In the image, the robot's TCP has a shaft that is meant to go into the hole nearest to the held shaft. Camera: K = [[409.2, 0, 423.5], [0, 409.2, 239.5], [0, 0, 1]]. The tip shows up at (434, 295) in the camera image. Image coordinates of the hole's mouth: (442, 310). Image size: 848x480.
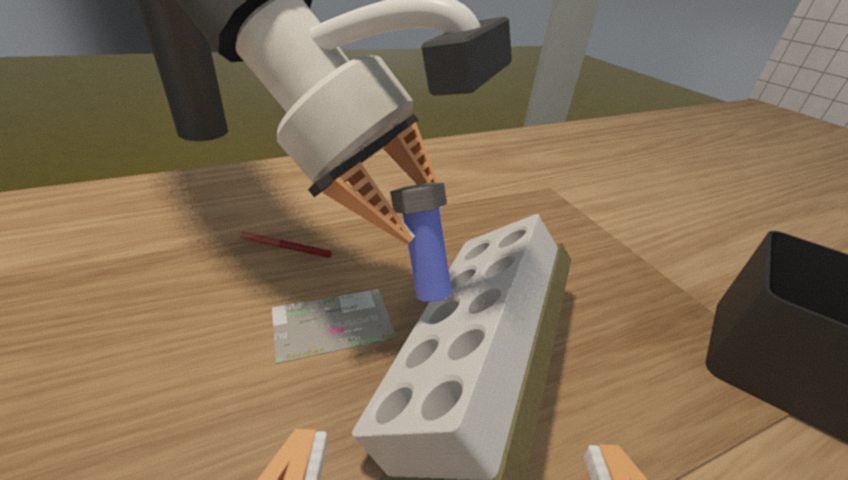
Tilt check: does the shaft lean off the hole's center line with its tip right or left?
left

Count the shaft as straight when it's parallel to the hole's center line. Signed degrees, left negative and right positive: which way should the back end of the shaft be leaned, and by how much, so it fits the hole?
-24.7°

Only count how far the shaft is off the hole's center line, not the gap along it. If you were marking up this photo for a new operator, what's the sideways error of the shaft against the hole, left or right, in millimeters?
Right, 1.5 mm

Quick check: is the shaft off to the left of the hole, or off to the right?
It's off to the right.

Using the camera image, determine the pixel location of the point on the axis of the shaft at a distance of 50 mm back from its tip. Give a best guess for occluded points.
(422, 223)

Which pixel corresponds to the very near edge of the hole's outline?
(446, 316)

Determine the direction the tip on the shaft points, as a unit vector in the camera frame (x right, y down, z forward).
[0.16, 0.96, 0.22]

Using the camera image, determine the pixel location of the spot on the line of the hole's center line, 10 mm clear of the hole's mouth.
(434, 299)

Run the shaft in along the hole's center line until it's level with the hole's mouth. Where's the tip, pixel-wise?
(444, 309)

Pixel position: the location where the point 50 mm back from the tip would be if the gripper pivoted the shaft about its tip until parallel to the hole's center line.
(392, 236)
